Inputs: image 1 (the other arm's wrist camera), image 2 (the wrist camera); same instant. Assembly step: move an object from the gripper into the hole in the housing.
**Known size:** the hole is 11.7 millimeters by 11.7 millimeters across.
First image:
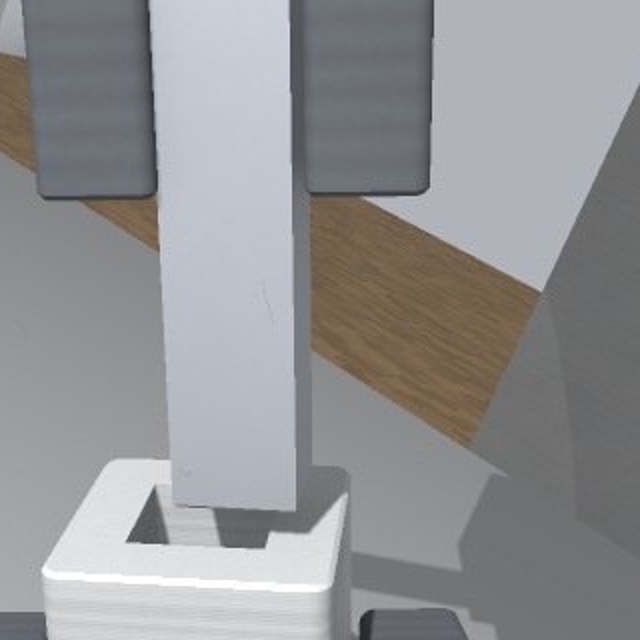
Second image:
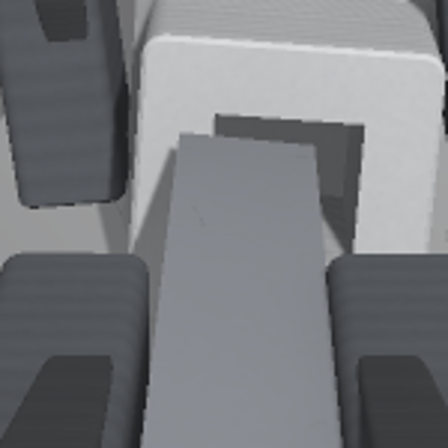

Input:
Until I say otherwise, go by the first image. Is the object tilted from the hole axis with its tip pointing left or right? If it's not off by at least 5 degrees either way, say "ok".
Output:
ok

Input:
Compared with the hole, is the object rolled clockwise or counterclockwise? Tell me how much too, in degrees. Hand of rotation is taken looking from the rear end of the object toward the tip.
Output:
clockwise, 2 degrees

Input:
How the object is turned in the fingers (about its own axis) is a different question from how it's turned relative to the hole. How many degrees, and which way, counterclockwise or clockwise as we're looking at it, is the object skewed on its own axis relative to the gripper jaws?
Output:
6 degrees clockwise
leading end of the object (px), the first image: (245, 485)
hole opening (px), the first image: (206, 514)
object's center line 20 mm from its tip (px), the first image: (238, 257)
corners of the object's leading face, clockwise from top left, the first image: (198, 459), (312, 464), (296, 515), (172, 508)
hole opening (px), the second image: (284, 190)
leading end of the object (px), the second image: (240, 201)
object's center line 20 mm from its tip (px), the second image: (238, 305)
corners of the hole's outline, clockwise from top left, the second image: (214, 113), (365, 124), (352, 266), (203, 256)
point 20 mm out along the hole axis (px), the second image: (288, 291)
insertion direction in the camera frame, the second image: [-0.01, -0.21, 0.98]
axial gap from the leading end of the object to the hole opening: 2.9 mm
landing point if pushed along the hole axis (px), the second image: (240, 188)
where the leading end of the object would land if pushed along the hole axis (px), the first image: (245, 516)
